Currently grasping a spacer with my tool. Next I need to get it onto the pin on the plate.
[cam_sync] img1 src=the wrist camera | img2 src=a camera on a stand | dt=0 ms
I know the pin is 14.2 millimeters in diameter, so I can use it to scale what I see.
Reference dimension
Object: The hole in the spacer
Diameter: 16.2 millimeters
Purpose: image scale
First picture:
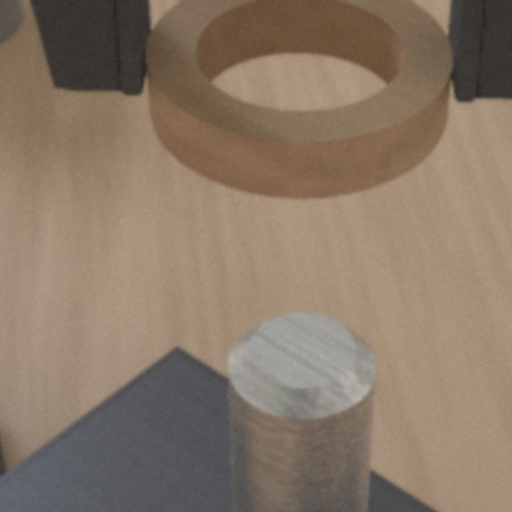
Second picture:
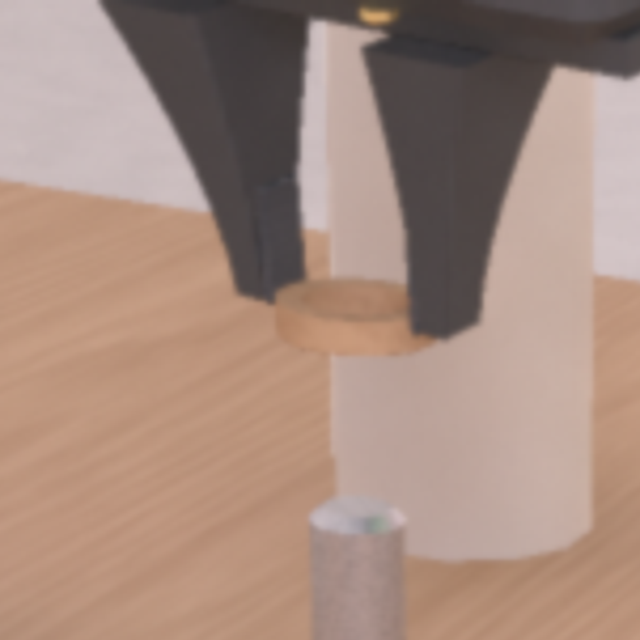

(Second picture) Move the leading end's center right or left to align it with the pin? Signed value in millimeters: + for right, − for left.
-1
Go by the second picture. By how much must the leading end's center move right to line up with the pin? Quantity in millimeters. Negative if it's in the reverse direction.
-1
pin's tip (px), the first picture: (302, 349)
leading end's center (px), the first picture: (299, 108)
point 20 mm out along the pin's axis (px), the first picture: (305, 178)
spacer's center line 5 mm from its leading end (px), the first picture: (299, 54)
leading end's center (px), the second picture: (358, 334)
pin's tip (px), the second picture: (357, 506)
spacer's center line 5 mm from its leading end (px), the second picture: (357, 302)
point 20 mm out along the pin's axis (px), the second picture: (354, 380)
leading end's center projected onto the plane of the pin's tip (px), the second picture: (361, 506)
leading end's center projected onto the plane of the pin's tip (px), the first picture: (296, 351)
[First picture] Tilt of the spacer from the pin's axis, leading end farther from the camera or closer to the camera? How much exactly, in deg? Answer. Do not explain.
0°
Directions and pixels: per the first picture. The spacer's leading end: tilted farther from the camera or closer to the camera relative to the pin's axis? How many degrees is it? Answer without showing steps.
0°
